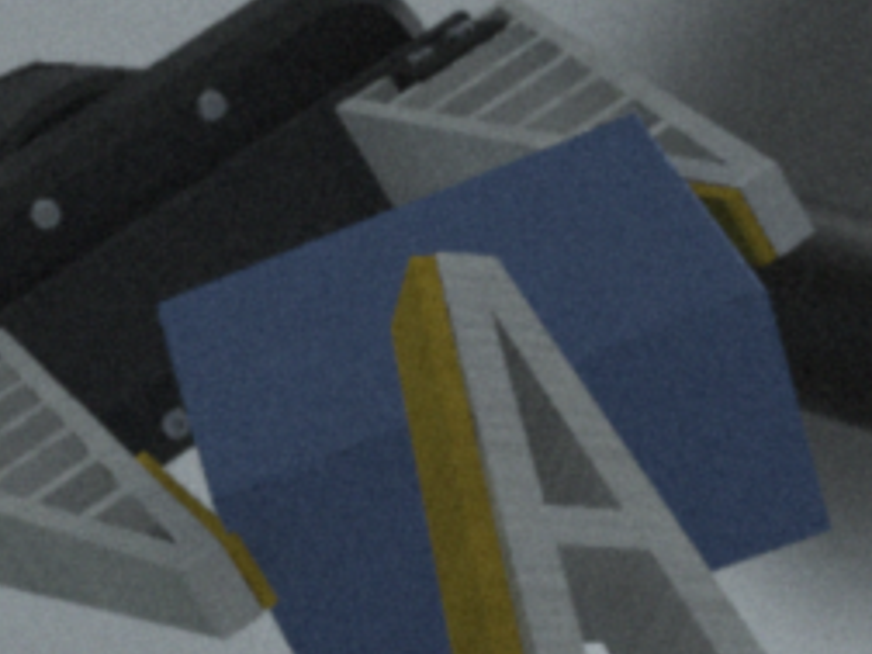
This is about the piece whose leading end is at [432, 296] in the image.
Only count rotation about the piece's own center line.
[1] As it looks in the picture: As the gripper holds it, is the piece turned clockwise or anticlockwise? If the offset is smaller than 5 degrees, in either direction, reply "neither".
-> clockwise
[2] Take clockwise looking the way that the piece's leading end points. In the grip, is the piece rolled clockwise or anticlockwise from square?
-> anticlockwise
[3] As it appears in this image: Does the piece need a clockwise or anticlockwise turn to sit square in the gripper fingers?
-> anticlockwise
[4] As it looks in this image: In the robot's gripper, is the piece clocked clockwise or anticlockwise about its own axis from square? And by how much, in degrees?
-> clockwise, 18.0 degrees
